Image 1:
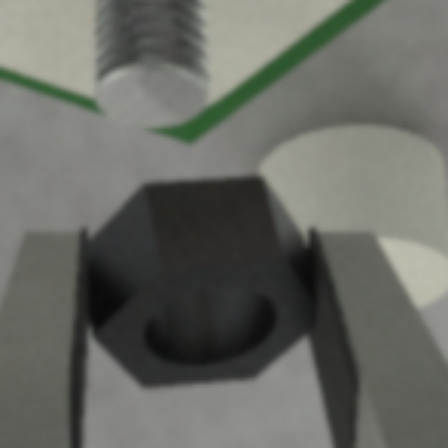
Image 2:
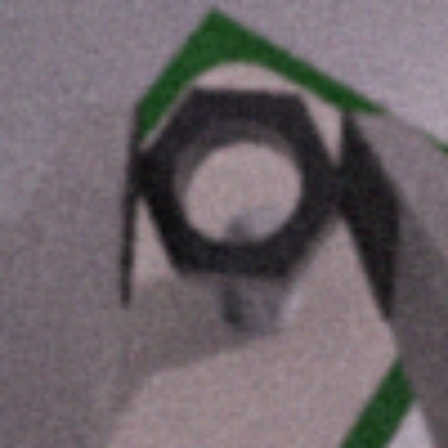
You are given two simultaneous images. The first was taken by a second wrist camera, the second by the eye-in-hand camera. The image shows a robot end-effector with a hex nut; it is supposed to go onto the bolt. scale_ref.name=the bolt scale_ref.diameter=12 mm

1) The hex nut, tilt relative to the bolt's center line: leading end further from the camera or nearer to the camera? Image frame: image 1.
further
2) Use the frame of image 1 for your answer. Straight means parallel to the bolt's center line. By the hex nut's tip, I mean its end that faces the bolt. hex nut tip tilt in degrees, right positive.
-9
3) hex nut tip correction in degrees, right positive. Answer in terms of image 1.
9
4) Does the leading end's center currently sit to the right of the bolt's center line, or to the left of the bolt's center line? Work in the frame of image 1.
right
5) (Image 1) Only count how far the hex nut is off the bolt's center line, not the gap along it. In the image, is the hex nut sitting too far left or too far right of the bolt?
Right
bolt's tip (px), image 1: x=151, y=99
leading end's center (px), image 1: x=191, y=240
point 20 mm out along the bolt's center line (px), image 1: x=151, y=278
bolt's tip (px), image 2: x=267, y=249
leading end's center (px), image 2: x=245, y=200
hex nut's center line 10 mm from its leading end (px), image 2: x=237, y=180
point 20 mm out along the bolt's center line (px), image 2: x=284, y=187
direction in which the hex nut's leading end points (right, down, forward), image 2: [0.23, 0.28, 0.93]
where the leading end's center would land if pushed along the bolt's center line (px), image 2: x=235, y=248
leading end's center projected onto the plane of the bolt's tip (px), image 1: x=189, y=99
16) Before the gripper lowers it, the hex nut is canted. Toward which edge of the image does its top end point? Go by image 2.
Left
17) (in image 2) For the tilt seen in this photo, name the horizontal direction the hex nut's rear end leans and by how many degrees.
Left, 6°
